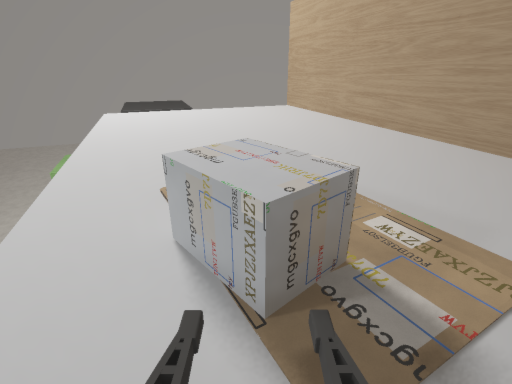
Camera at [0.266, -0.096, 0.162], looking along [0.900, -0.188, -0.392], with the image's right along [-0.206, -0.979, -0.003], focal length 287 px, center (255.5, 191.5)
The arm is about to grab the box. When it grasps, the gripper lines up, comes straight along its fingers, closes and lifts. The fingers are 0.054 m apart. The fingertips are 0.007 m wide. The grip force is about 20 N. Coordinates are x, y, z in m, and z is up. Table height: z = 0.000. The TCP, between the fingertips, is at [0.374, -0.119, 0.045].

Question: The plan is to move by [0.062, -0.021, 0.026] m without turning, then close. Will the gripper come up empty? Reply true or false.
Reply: true
